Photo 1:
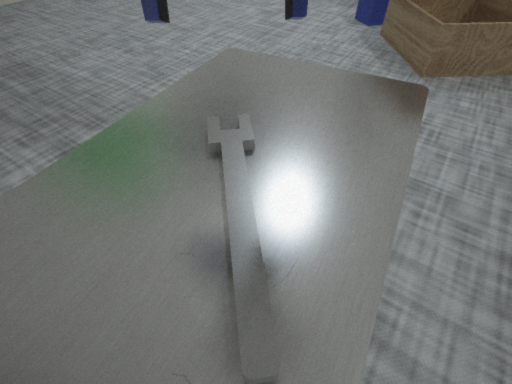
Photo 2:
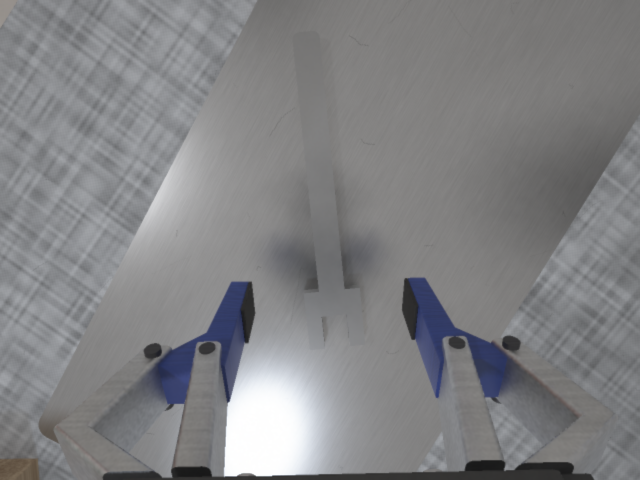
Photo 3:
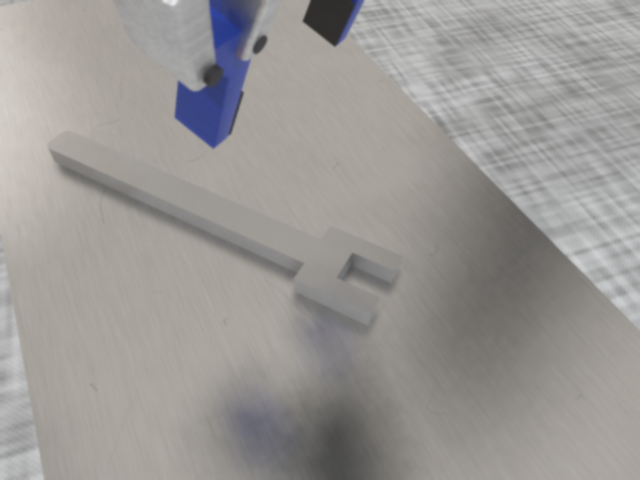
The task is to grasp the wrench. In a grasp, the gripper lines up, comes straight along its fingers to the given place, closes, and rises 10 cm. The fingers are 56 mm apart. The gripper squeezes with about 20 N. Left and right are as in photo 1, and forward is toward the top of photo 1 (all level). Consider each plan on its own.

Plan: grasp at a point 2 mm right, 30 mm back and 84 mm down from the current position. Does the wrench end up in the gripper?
Yes.

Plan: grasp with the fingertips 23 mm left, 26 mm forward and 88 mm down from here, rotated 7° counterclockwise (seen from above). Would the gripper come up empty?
Yes.

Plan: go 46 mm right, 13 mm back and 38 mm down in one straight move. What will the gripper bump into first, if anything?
Nothing

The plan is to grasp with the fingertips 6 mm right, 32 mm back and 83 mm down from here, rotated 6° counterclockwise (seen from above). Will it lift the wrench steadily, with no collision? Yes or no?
Yes

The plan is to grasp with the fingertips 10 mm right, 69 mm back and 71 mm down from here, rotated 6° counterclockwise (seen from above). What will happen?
The fingers miss it, and close on air.
